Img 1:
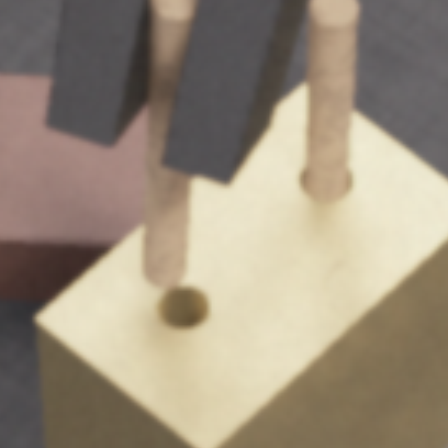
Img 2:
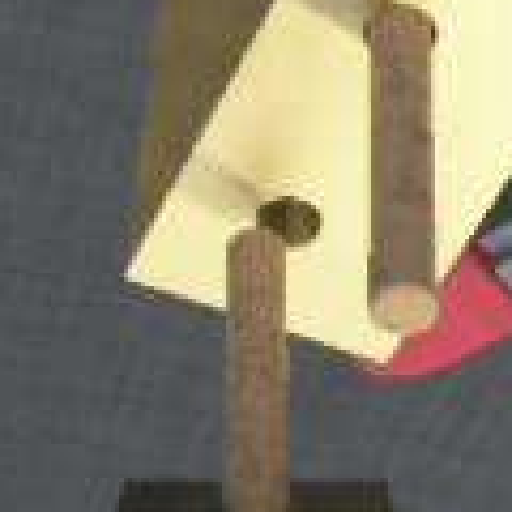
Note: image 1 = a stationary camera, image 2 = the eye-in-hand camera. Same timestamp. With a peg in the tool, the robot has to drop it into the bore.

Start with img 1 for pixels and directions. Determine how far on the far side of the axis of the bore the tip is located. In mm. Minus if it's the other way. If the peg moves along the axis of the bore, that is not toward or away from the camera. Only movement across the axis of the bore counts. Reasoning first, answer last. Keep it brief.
Img 1: tip at [164, 271], bore at [183, 306]
Img 2: tip at [255, 245], bore at [288, 223]
Let g be the gap along the axis, d the offset away from img 1's camera, and s the offset to the right in img 1
s ≈ -1.8 mm
In img 1 it looks 3.4 mm out along the axis: 0.55 g + 0.83 d = 3.4
In img 2 it looks 1.8 mm out along the axis: 0.69 g - 0.67 d - 0.28 s = 1.8
Solving: g = 3.6 mm, d = 1.7 mm
So: 1.7

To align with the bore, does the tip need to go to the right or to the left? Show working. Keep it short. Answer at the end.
Tip at [164, 271], bore at [183, 306]
Gap along the axis ≈ 3.5 mm
Pushed straight in, it lands at [164, 291]
Its miss has a component of 19.1 px to the left
Scale that way ≈ 10.47 px/mm
Offset = 19.1 / 10.47 = 1.8 mm
So: Right

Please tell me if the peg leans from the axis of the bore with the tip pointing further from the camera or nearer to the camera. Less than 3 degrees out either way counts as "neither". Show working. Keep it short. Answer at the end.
If it were straight, the peg would be seen about 34° from end-on
It's seen about 33° from end-on
Its tail end leans 34 - 33 = 1° nearer to the camera, so its tip points further from the camera
So: neither

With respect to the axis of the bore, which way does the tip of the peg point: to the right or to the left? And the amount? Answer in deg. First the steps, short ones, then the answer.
Tip at [164, 271]
30 mm back along its center line: [173, 86]
If it were straight, that would be at [160, 81]
The difference has a component of 12.8 px to the right
At about 11.3 px/mm, that's 12.8 / 11.3 = 1.1 mm
Its tail end leans asin(1.1 / 30) = 2° that way, so its tip points to the left
So: 2 degrees left
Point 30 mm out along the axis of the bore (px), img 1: [181, 120]
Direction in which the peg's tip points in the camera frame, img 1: [-0.05, 0.47, 0.88]
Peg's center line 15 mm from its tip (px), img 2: [255, 395]
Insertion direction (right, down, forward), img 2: [0.04, -0.62, 0.79]
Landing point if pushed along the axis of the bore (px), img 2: [257, 213]

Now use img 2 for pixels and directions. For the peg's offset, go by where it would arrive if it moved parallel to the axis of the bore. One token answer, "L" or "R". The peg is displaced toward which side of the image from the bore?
L

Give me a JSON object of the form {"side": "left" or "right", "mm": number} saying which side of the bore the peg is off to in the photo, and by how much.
{"side": "left", "mm": 2.4}
